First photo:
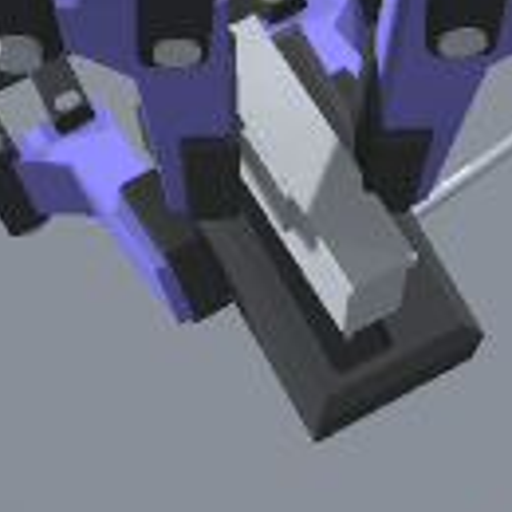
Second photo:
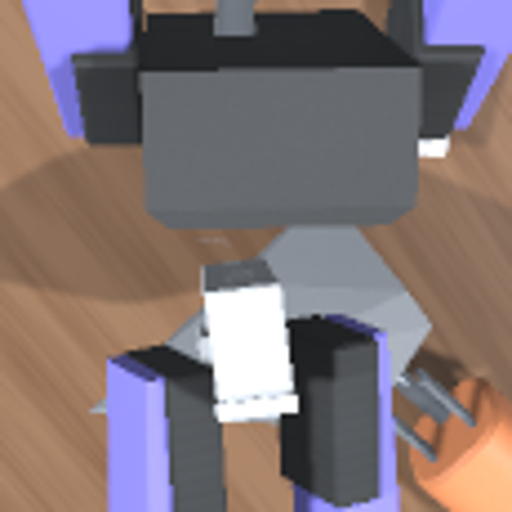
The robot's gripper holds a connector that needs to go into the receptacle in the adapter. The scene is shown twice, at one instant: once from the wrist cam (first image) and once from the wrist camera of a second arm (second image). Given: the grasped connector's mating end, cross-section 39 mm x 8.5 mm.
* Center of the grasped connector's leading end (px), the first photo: (298, 209)
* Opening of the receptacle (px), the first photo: (297, 241)
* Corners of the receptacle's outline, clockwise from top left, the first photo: (201, 139), (257, 110), (395, 345), (338, 376)
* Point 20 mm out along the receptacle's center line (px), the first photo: (300, 188)
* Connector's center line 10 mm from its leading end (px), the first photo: (300, 165)
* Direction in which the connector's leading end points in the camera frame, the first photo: [-0.01, 0.36, 0.93]
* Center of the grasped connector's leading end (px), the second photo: (237, 273)
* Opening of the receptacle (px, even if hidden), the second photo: (235, 173)
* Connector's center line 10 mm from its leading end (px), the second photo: (247, 355)
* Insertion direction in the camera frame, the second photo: [-0.02, -0.93, -0.36]
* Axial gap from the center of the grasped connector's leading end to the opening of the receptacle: 12 mm
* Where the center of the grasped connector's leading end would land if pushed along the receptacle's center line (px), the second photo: (236, 174)
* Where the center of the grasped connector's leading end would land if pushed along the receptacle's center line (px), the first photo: (296, 239)
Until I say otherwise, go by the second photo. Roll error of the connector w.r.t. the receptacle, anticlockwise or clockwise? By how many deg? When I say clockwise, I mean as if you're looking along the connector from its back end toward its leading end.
0.0°
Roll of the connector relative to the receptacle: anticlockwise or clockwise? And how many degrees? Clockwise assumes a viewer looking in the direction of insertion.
0.0°
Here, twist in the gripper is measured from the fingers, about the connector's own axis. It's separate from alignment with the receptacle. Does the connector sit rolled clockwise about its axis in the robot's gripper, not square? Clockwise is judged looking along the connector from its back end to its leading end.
No
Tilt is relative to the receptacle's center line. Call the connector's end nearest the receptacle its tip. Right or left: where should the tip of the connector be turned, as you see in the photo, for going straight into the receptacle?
right
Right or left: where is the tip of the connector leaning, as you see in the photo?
left
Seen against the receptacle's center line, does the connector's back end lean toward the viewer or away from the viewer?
Toward
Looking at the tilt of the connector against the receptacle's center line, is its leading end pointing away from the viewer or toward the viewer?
Away
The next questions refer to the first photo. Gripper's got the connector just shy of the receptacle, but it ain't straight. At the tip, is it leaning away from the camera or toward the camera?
Toward
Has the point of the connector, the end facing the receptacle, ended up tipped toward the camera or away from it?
Toward the camera
